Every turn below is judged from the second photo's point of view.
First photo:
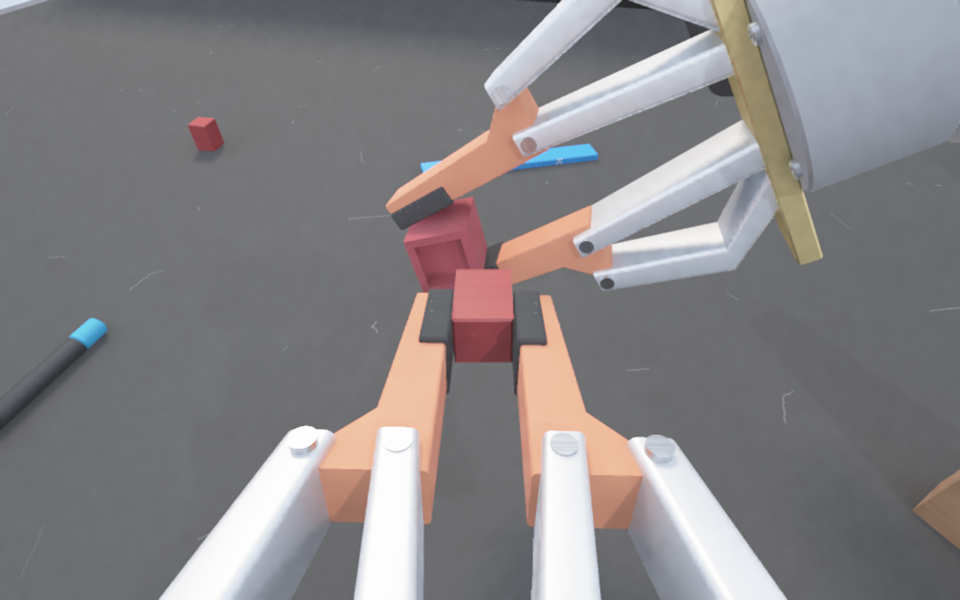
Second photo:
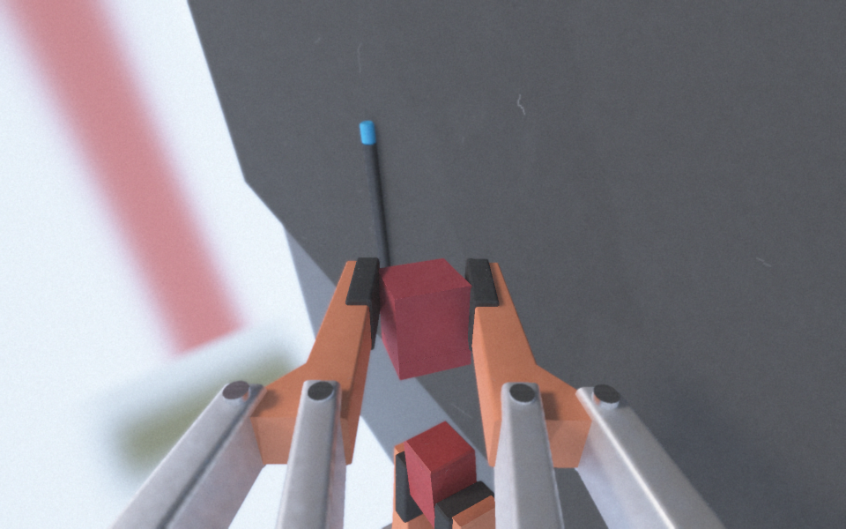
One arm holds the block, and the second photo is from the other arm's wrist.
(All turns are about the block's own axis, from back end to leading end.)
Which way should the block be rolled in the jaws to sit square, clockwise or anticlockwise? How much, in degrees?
1.9 degrees anticlockwise
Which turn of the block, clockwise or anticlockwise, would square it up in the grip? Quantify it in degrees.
1.9 degrees anticlockwise
